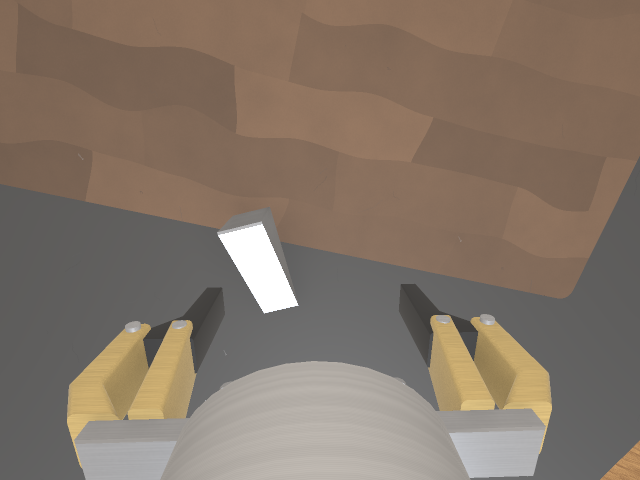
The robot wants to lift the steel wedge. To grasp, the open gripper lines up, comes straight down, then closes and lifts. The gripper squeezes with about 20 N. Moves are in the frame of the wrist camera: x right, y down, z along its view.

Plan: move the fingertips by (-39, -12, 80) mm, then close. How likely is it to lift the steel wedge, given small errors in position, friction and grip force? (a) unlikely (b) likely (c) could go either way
c

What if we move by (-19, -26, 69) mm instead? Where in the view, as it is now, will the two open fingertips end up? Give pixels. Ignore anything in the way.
(225, 241) and (345, 239)

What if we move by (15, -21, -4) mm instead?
(255, 253) and (435, 250)
